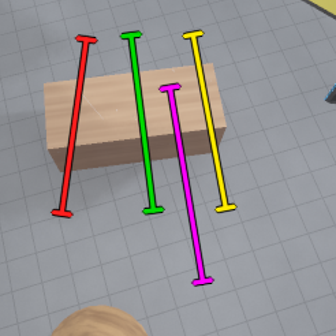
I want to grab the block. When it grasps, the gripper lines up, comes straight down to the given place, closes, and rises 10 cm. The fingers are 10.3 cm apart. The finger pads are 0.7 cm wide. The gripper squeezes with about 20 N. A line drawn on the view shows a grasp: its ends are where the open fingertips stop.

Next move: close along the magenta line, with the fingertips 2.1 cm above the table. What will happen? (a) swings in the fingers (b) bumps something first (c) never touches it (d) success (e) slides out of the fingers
b
